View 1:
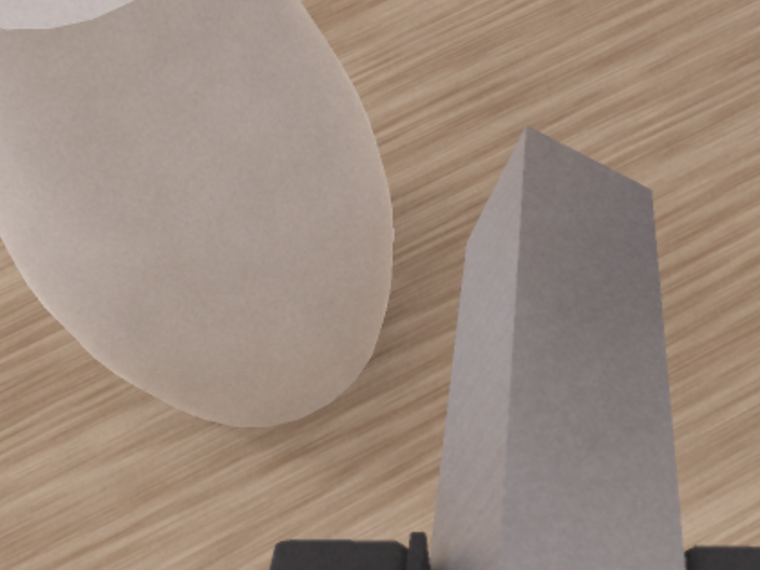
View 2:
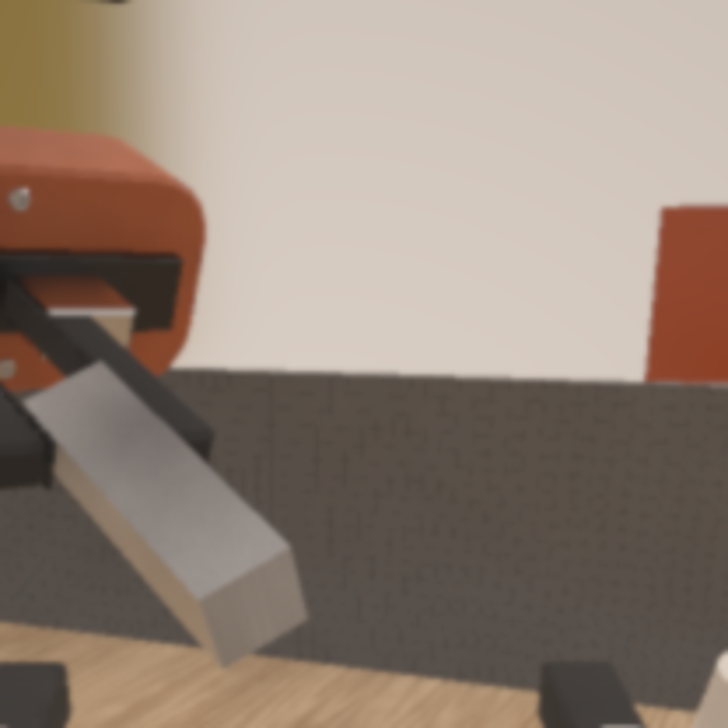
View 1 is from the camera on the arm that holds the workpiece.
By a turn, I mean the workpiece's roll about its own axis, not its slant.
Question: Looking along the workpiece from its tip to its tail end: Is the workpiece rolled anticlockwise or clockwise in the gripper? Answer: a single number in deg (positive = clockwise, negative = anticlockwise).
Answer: -27

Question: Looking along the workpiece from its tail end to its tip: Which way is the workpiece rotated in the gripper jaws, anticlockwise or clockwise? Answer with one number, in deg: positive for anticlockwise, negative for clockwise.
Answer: -27
